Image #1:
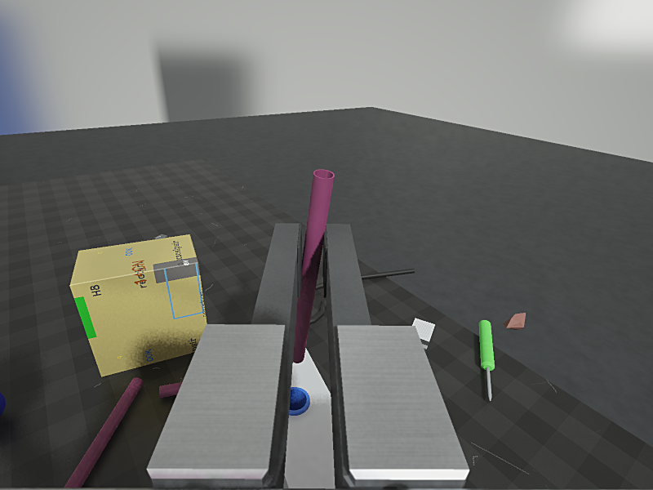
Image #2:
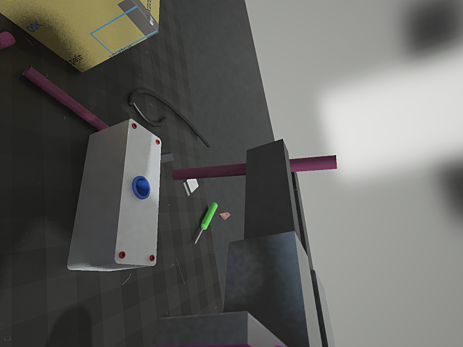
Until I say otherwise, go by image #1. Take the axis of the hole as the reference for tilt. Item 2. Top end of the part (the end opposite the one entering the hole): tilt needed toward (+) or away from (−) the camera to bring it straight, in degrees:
-8°
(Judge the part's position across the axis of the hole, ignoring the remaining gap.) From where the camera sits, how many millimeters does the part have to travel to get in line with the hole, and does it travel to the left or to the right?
1.3 mm, to the left
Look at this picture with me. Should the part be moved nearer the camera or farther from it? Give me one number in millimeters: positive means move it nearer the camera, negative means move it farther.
+5.7 mm
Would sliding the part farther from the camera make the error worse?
Yes
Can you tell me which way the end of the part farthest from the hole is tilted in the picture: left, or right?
Right
